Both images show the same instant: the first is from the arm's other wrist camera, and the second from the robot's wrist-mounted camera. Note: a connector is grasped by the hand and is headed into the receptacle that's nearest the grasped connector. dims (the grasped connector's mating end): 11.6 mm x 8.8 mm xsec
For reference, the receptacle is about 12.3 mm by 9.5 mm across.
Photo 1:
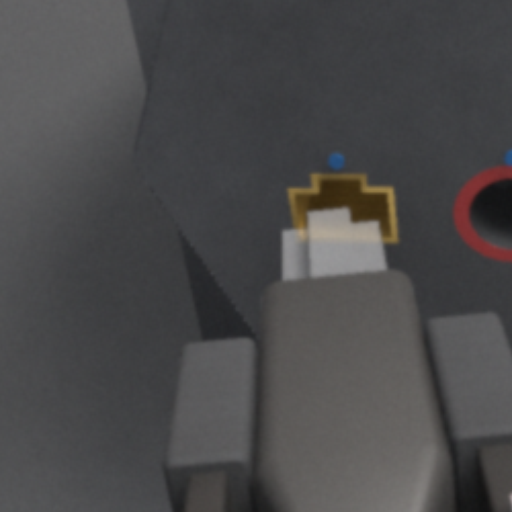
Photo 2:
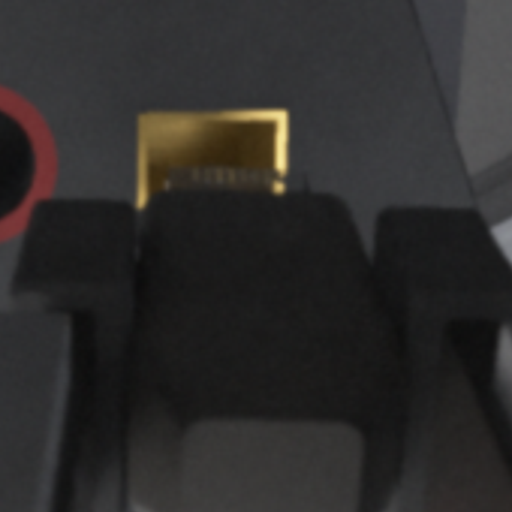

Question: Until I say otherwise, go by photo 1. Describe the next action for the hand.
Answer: Tilt the connector's back end 9 deg to the left and 8 deg further from the camera, pivoting on its leading end. Move the connector 1 mm to the right and 2 mm further from the camera. Then guide it straight in.
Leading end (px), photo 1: (332, 248)
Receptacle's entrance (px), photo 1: (343, 215)
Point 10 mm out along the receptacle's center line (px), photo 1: (334, 265)
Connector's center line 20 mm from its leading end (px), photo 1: (342, 355)
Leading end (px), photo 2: (234, 203)
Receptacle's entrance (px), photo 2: (211, 159)
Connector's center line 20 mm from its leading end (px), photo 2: (246, 296)
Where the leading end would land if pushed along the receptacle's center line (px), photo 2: (212, 179)
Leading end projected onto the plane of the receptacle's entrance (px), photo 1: (340, 203)
